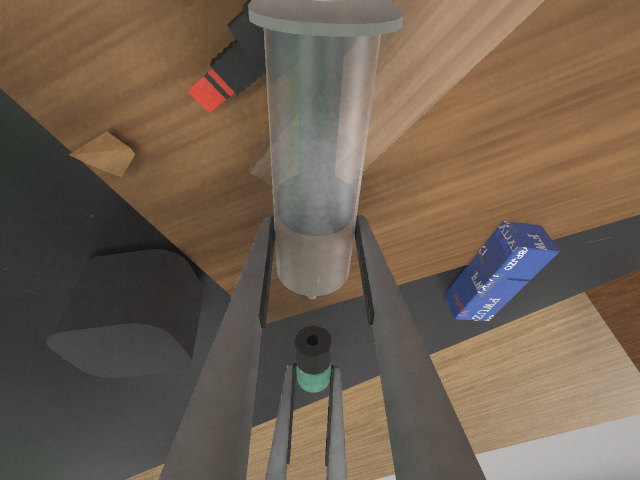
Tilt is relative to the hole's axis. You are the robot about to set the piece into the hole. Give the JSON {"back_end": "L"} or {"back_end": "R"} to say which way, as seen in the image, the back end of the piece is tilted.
{"back_end": "R"}

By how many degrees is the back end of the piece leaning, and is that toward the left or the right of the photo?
2°, toward the right.

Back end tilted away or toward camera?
toward

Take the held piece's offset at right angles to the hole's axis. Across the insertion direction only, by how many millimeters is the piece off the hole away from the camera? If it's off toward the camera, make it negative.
+6.8 mm
